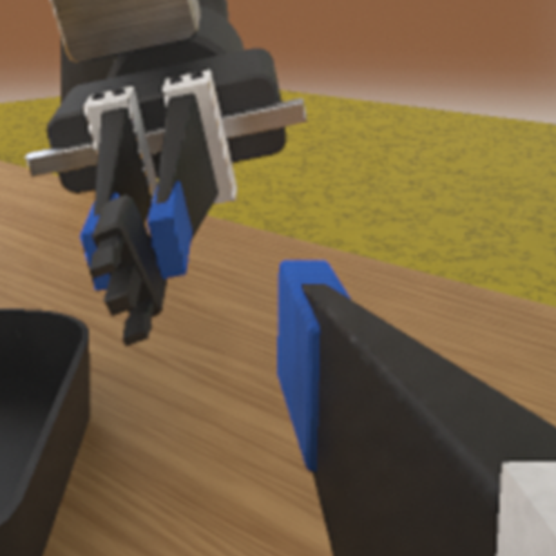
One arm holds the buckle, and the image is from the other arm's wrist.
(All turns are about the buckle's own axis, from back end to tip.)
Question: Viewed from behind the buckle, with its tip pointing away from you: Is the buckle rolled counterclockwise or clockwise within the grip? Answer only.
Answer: clockwise

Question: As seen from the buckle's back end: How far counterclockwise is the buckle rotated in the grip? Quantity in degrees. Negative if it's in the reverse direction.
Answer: -10
